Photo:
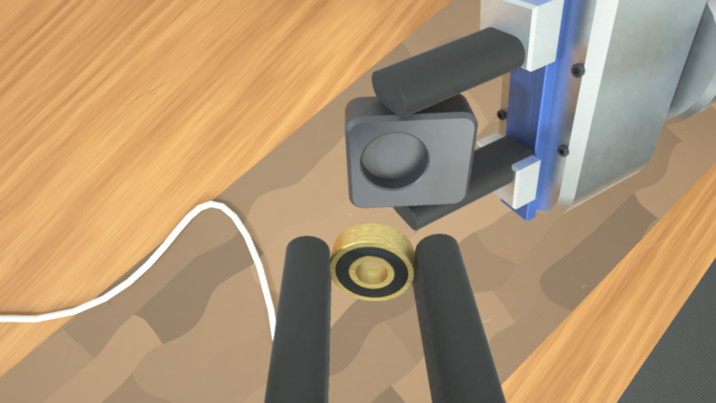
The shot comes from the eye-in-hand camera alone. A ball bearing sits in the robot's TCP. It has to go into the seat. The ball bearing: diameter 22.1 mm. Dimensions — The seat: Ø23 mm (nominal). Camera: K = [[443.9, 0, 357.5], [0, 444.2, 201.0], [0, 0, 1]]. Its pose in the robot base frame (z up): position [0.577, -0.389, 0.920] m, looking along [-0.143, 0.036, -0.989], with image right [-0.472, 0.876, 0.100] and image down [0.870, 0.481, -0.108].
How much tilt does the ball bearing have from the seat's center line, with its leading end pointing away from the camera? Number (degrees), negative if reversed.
2

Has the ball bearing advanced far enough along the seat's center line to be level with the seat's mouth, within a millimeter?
No

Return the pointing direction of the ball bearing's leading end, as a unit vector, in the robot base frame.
[-0.69, -0.18, -0.70]

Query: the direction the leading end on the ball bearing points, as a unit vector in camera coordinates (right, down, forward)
[0.10, -0.61, 0.79]

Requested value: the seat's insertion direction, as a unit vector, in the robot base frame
[-0.64, -0.29, -0.71]

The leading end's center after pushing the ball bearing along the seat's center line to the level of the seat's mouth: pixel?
(366, 164)

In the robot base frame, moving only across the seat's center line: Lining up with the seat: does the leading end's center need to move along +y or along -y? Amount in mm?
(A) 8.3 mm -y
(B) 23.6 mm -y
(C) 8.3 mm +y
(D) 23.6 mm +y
C

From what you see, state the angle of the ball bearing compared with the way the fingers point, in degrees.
7°

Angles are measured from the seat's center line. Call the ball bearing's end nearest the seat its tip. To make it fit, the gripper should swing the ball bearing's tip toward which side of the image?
Left

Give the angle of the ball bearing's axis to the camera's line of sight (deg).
45°

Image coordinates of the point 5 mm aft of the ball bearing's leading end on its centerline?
(372, 268)

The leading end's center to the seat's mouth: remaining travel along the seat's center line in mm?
43.6 mm

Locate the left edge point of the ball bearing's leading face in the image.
(333, 256)

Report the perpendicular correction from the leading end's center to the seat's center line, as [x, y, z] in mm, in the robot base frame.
[-5.1, 8.3, 1.1]

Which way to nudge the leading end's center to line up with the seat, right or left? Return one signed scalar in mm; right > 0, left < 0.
9.8

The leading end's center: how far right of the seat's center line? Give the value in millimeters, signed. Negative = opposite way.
-9.8

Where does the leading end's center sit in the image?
(373, 255)

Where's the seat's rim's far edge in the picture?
(397, 189)

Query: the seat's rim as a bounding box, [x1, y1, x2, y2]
[361, 133, 428, 189]
